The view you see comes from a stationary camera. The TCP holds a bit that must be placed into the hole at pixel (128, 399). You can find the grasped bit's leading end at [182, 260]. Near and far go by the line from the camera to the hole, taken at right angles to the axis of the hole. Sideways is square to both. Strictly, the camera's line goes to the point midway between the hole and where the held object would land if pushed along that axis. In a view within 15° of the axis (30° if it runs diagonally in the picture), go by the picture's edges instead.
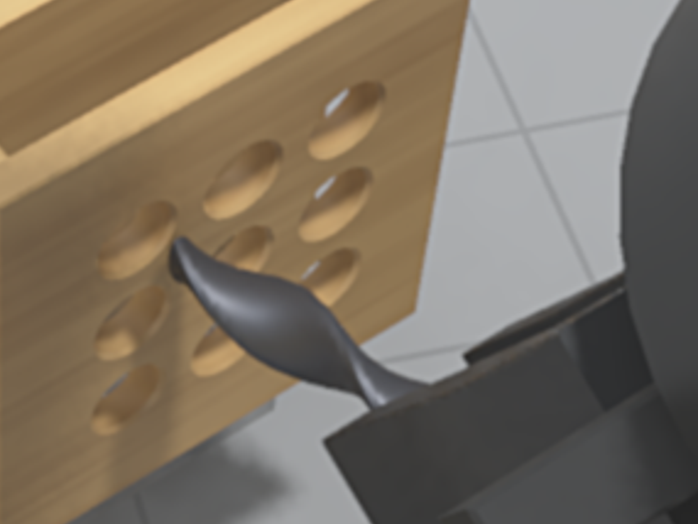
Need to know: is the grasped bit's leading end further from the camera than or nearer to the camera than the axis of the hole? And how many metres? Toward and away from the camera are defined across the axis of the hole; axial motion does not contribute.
Nearer, 0.021 m

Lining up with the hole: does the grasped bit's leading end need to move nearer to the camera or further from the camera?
Further

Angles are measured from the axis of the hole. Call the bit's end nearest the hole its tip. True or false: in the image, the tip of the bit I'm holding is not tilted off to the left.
False

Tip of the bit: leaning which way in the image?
Left

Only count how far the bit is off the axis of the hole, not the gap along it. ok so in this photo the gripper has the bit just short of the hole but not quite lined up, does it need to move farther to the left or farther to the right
farther to the left

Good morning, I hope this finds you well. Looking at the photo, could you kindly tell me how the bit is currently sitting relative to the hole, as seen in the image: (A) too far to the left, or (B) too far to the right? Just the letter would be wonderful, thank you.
B
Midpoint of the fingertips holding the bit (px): [459, 450]
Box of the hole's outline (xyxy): [94, 367, 162, 431]
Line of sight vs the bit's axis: 65°
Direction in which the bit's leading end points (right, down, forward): [-0.70, -0.51, 0.50]
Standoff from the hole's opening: 0.002 m
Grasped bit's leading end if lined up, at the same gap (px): [136, 407]
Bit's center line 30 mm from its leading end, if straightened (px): [339, 420]
